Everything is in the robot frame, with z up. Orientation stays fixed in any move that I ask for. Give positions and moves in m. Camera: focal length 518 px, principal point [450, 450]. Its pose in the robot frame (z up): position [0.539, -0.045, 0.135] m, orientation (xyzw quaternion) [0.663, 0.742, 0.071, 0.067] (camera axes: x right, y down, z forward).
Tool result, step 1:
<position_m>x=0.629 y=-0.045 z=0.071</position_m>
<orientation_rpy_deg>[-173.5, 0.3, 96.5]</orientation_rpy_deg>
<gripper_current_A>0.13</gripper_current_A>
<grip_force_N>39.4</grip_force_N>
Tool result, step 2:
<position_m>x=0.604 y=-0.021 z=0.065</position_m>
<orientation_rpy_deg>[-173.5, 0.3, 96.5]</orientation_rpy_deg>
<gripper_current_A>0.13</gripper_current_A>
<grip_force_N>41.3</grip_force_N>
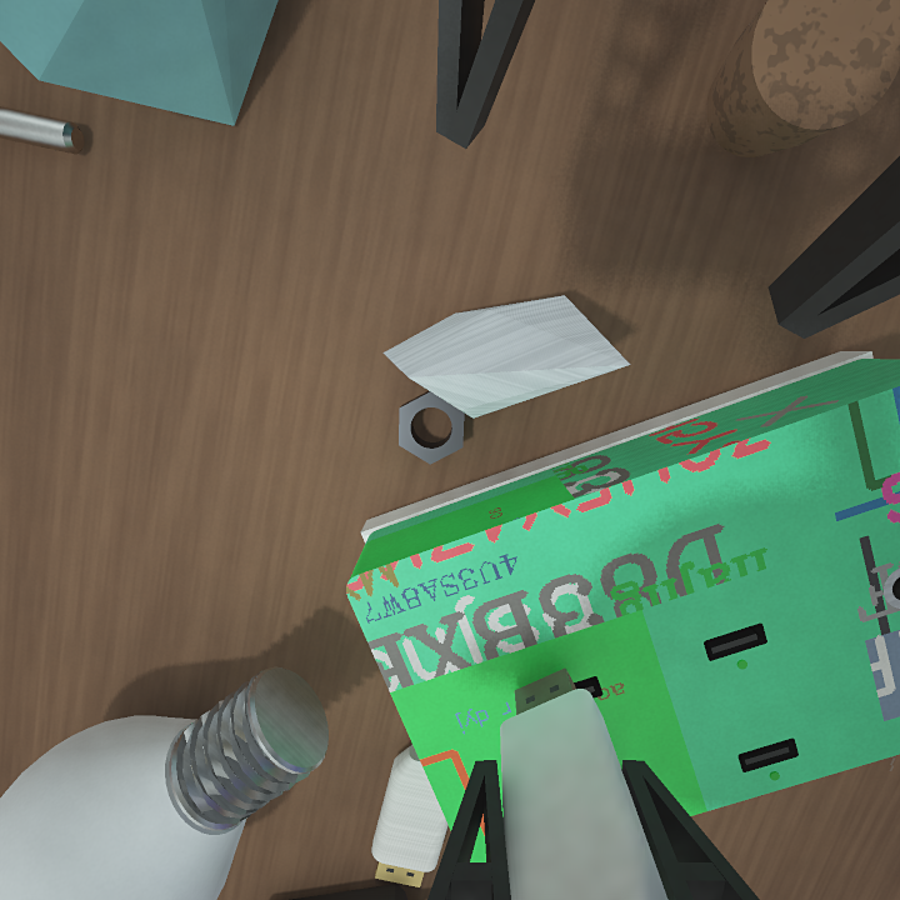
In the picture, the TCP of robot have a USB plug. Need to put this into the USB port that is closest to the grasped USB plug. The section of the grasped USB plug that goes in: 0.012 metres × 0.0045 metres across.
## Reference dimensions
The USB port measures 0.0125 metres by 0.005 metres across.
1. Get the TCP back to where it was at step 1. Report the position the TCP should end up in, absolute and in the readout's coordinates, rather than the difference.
x=0.629 y=-0.045 z=0.071
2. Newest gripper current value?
0.13 A
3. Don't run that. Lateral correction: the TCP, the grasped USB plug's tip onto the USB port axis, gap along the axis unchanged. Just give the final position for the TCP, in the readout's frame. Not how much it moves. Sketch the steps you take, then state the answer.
Now at x=0.604 y=-0.021 z=0.065
Move by x=0.001 y=0.006 z=0.000
x: 0.604 + 0.001 = 0.605
y: -0.021 + 0.006 = -0.015
z: 0.065 + 0.000 = 0.065
So: x=0.605 y=-0.015 z=0.065
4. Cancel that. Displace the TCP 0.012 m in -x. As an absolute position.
x=0.592 y=-0.021 z=0.065
